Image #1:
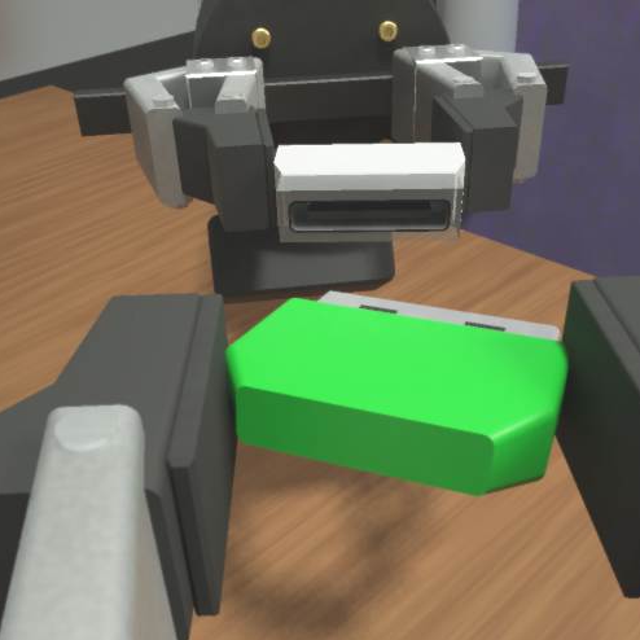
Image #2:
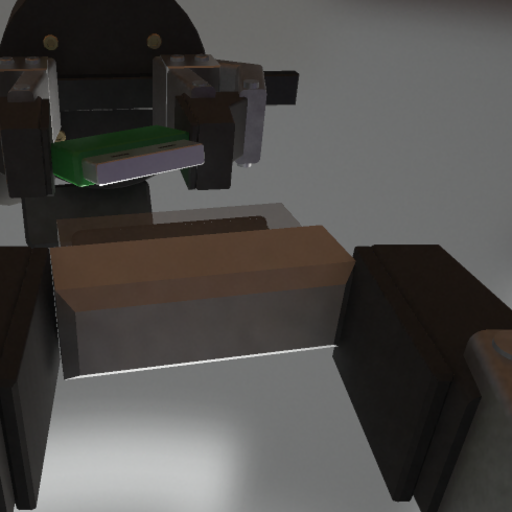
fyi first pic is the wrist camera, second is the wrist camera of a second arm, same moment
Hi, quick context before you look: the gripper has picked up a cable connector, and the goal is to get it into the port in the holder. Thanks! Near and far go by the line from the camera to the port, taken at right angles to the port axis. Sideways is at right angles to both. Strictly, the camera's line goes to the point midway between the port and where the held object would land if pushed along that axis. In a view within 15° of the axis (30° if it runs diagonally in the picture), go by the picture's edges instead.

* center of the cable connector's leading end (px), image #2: [153, 164]
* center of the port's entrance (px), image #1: [369, 216]
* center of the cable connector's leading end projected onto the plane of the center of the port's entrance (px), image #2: [218, 285]
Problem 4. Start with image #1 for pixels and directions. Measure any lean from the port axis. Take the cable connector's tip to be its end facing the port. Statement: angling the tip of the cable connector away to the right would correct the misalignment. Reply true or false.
false
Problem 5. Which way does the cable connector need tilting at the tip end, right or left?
Left
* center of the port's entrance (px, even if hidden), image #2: [171, 241]
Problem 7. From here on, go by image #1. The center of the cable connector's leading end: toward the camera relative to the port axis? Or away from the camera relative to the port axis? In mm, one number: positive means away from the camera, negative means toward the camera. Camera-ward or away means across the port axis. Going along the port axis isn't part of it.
-8.0
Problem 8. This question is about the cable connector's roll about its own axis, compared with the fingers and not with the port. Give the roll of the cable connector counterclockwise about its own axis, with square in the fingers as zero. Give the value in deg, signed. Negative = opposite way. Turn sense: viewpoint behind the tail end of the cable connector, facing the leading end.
-4.1
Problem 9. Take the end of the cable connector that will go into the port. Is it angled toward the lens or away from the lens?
Away from the lens
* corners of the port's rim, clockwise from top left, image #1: [290, 203], [449, 201], [447, 229], [291, 230]
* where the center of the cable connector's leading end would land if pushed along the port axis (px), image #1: [413, 170]
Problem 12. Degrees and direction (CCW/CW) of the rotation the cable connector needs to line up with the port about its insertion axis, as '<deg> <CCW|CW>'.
1.8 CCW
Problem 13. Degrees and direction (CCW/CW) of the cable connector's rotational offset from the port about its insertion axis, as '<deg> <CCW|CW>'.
1.8 CW
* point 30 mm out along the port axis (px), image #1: [369, 290]
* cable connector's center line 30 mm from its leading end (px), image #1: [359, 436]
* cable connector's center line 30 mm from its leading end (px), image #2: [99, 146]
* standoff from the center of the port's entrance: 56.2 mm
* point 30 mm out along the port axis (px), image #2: [138, 171]
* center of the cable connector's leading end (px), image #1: [436, 326]
